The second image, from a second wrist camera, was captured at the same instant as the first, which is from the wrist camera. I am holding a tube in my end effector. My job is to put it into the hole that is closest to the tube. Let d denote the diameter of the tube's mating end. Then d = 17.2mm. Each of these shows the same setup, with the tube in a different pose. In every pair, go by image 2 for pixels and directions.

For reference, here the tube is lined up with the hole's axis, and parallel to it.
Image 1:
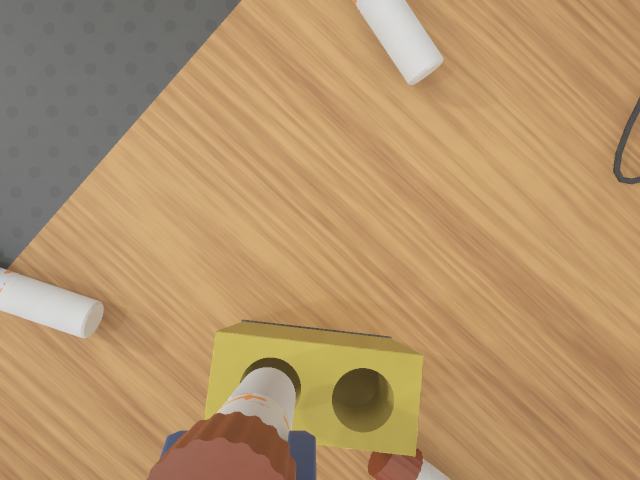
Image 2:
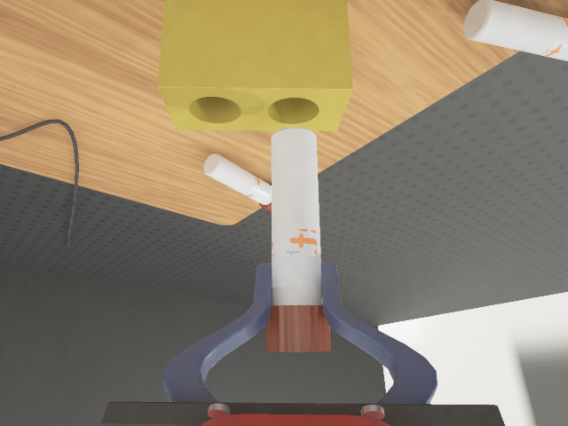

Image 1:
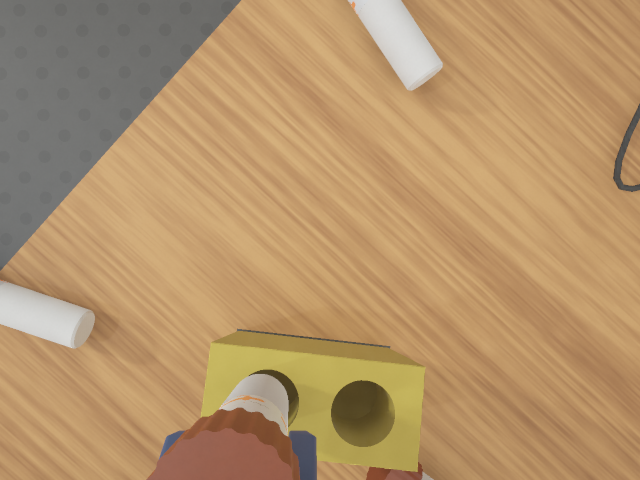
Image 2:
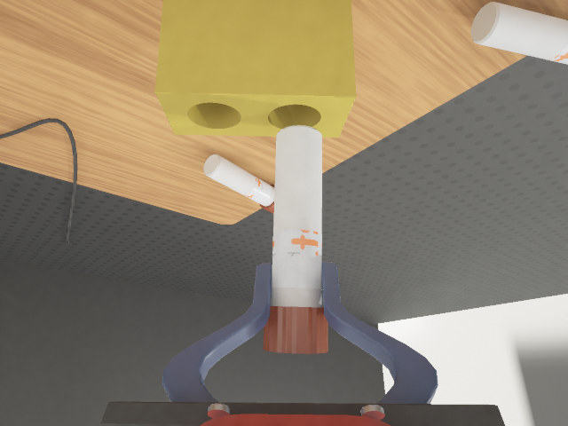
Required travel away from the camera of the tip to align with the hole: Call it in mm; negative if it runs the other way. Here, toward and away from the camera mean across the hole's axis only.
-1.1
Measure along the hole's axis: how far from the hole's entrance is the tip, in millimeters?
6.2 mm

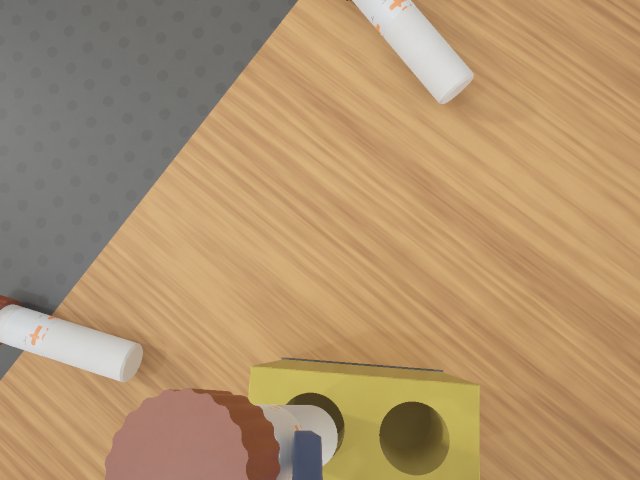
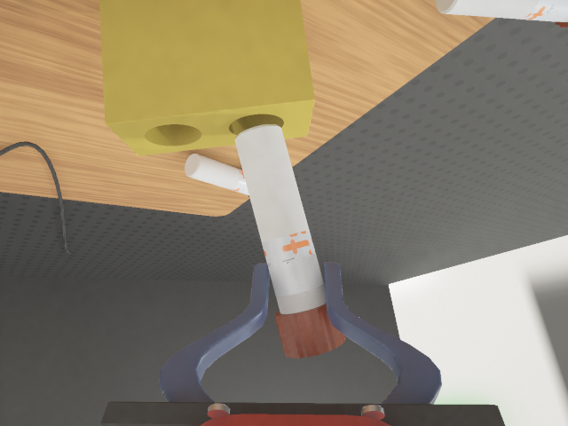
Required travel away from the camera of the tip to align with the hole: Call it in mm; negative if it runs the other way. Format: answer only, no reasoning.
1.8
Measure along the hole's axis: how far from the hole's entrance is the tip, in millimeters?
3.1 mm

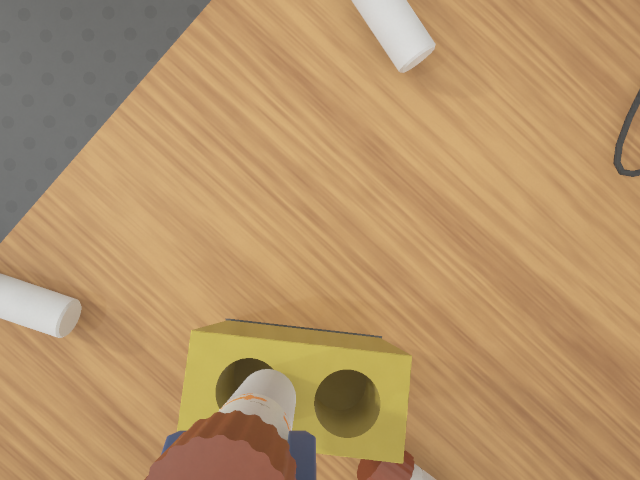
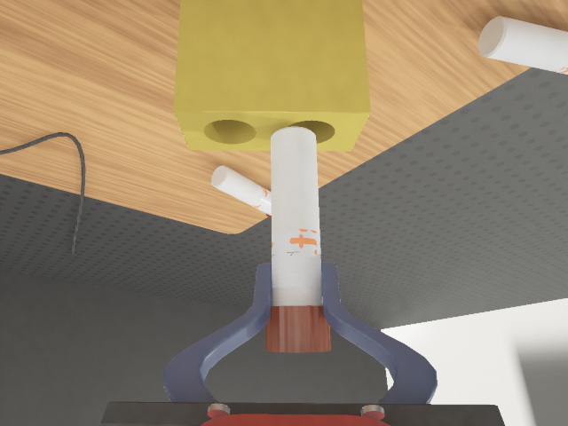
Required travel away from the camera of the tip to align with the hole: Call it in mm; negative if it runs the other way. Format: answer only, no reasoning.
1.5
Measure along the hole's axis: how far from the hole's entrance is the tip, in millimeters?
1.6 mm

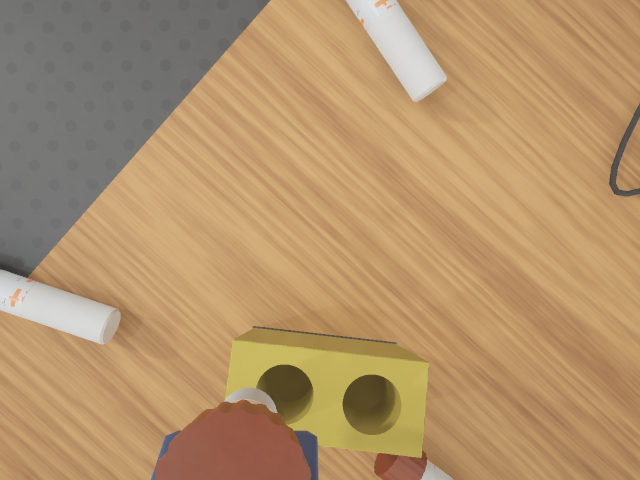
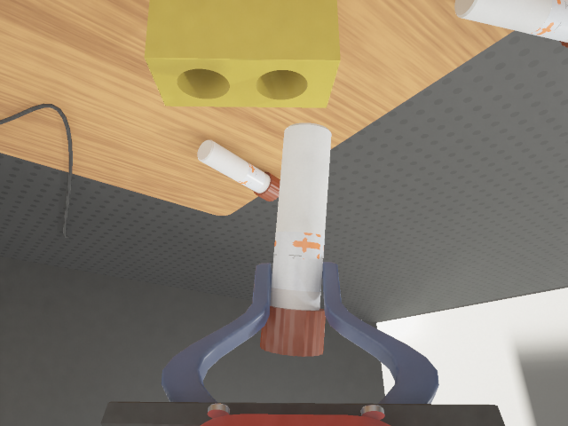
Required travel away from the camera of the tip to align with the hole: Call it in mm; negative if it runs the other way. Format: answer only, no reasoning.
2.7
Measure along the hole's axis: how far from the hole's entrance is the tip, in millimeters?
20.9 mm
